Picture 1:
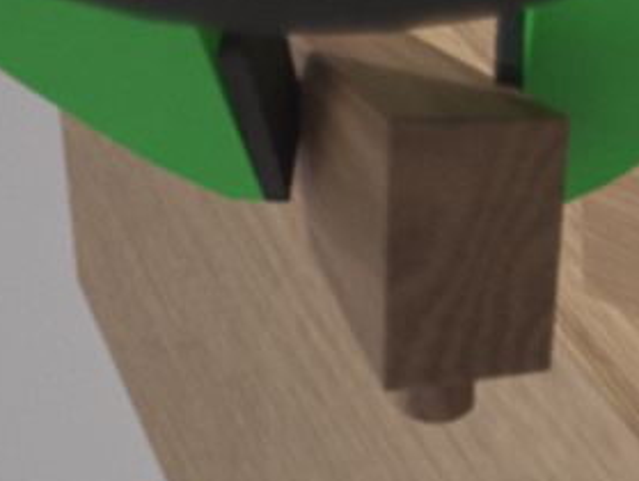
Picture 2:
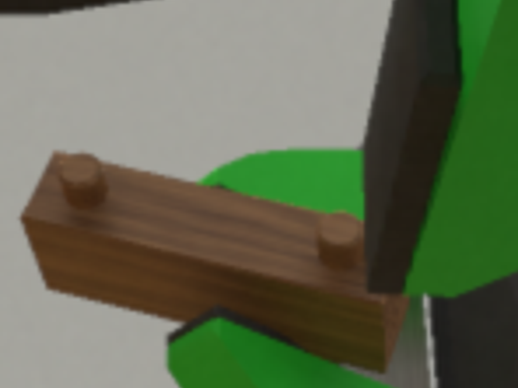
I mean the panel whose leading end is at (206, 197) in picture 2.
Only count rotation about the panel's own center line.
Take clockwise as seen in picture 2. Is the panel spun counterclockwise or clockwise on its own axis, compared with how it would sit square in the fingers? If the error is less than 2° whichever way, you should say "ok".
Clockwise
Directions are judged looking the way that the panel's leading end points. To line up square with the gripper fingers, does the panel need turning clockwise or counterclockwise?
Clockwise
